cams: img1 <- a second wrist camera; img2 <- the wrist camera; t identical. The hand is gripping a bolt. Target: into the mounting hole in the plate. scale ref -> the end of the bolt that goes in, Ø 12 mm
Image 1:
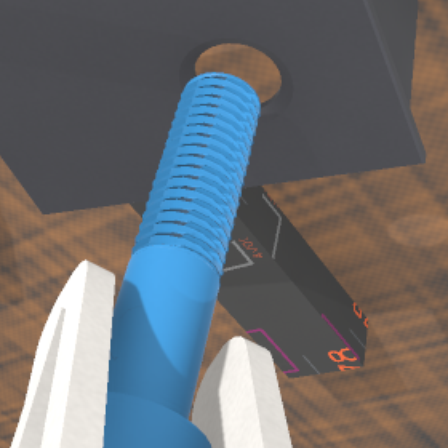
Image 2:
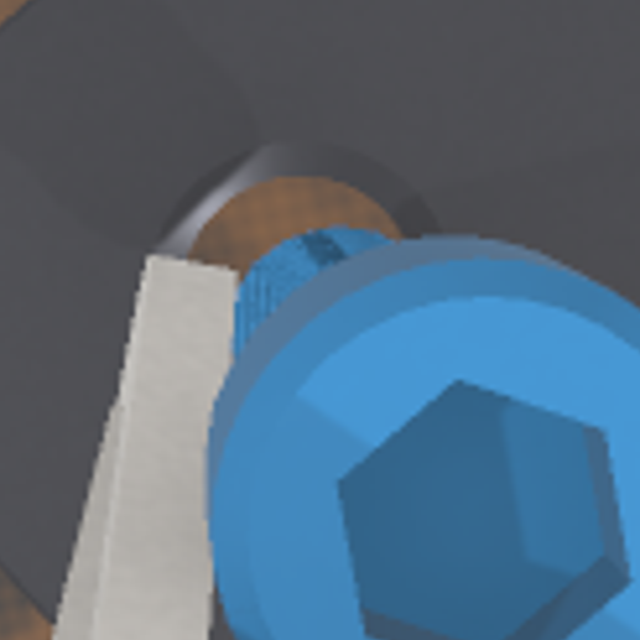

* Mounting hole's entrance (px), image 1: (235, 84)
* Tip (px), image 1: (221, 100)
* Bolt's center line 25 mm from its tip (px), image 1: (185, 232)
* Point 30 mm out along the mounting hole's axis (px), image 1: (195, 235)
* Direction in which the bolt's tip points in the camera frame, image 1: [0.23, -0.71, 0.66]
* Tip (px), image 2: (336, 332)
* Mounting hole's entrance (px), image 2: (301, 297)
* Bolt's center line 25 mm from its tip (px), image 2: (377, 388)
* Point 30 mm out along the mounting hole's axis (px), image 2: (345, 365)
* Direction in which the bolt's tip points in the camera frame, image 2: [-0.10, -0.15, 0.98]
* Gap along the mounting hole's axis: 5.9 mm
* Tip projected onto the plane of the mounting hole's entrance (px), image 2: (328, 320)
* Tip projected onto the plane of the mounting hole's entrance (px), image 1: (229, 74)
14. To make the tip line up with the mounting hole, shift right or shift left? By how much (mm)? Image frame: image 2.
1.5 mm left
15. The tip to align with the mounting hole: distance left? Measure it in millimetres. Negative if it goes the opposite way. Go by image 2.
1.5
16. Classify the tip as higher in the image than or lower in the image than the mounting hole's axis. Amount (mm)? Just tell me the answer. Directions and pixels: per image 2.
1.3 mm lower
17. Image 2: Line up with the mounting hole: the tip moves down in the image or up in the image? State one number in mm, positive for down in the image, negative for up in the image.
-1.3
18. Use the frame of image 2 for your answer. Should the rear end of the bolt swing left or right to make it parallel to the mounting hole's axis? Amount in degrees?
0°
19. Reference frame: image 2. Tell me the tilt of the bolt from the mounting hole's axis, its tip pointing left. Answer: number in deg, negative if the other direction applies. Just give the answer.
0
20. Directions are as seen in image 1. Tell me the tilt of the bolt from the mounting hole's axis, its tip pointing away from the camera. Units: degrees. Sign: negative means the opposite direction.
-1
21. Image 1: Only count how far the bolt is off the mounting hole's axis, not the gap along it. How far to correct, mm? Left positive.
-1.3 mm
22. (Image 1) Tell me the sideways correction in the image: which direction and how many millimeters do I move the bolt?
Right, 1.3 mm
